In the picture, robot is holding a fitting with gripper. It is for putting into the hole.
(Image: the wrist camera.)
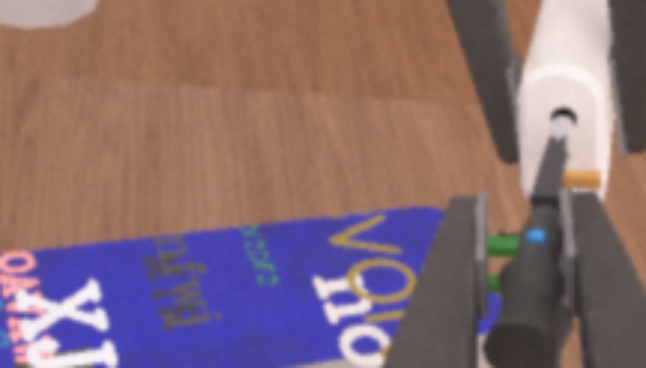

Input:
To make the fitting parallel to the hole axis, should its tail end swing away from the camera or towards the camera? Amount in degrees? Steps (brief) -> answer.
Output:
Leading end at (563, 123)
50 mm back along its center line: (529, 296)
If it were straight, that would be at (529, 296)
The difference has a component of 0.0 px away from the camera
At about 5.17 px/mm, that's 0.0 / 5.17 = 0.0 mm
Its tail end leans asin(0.0 / 50) = 0° that way
=> 0 deg
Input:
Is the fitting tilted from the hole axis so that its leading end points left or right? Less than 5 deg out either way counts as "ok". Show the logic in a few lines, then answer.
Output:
Leading end at (563, 123)
50 mm back along its center line: (529, 296)
If it were straight, that would be at (529, 296)
The difference has a component of 0.0 px right
At about 6.76 px/mm, that's 0.0 / 6.76 = 0.0 mm
Its tail end leans asin(0.0 / 50) = 0° that way
=> ok
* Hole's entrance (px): (563, 118)
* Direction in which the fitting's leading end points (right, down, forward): [0.18, -0.53, 0.83]
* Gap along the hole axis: 1.3 mm
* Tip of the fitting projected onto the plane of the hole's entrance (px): (563, 120)
